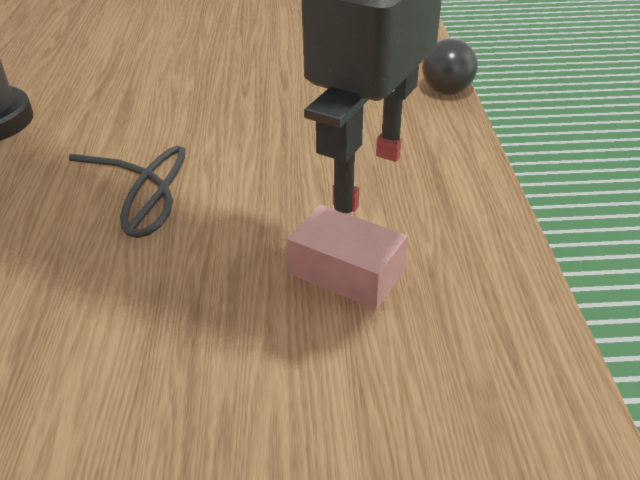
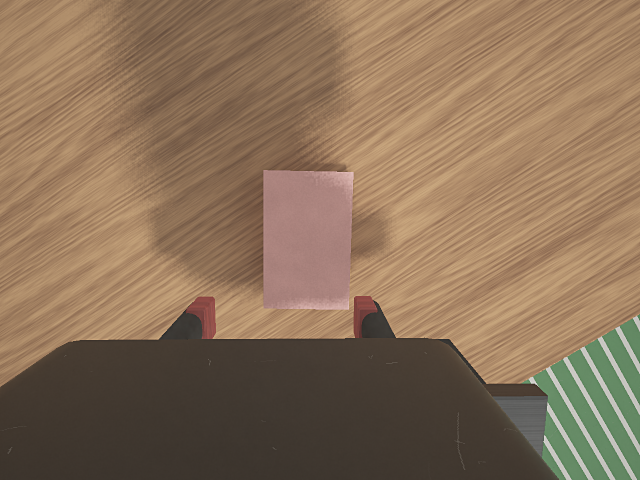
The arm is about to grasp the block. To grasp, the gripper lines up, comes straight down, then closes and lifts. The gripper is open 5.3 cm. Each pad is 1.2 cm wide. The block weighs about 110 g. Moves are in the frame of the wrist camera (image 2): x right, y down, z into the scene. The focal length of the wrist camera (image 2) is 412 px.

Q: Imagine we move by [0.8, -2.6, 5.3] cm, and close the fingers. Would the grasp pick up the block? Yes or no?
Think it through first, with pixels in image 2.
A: Open fingertips: [257, 245] and [360, 245]
Their height above the table: 4.0 cm
Way in: clear.
Between the pads: nothing. They close 0.5 cm short of it.
Answer: No

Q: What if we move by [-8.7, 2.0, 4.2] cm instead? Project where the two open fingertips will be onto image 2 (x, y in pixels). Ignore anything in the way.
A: [59, 340] and [169, 339]

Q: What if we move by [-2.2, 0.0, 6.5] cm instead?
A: [204, 293] and [302, 293]
